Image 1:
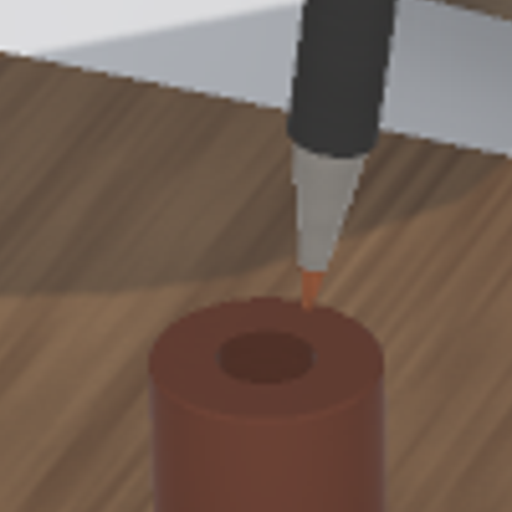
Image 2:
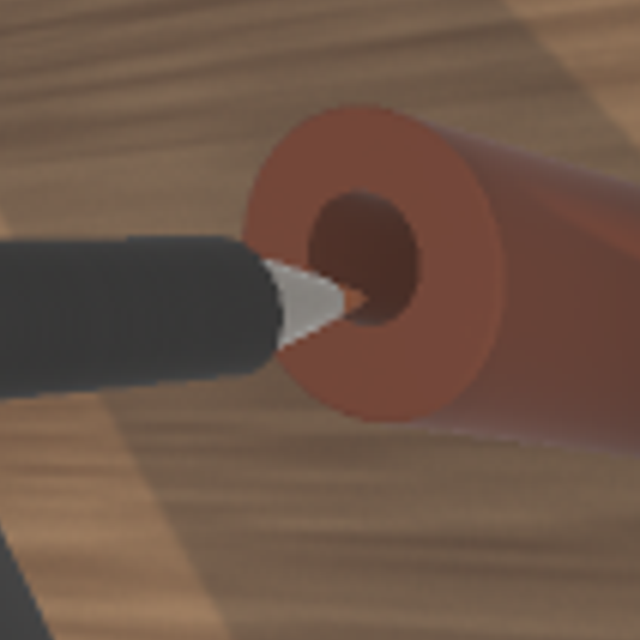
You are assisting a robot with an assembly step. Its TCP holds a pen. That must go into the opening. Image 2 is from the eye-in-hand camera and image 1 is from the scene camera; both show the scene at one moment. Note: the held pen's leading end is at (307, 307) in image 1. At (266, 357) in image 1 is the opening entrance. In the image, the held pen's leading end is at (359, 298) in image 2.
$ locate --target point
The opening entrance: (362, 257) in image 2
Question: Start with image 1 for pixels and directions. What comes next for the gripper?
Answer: Swing the pen's back end 8° left, pivoting on its leading end. Move the pen 3.9 mm left and 0.7 mm to the near side. Then slide it straight in.
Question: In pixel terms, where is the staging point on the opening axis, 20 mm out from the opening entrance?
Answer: (261, 168)
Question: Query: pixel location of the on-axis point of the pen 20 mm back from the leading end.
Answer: (334, 118)
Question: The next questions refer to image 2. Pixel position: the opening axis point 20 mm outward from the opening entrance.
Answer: (202, 222)
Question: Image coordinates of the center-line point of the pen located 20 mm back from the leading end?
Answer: (211, 306)
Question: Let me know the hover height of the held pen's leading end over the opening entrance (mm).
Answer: 4.9 mm
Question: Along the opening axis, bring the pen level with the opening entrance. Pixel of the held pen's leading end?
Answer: (395, 305)
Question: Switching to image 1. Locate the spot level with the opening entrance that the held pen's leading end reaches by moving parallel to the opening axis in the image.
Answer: (308, 352)
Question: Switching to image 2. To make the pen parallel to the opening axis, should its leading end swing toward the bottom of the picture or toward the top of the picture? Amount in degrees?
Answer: down, 6°
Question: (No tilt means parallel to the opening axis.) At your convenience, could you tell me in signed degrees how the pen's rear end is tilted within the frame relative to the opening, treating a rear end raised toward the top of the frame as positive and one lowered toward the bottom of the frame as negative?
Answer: -6°
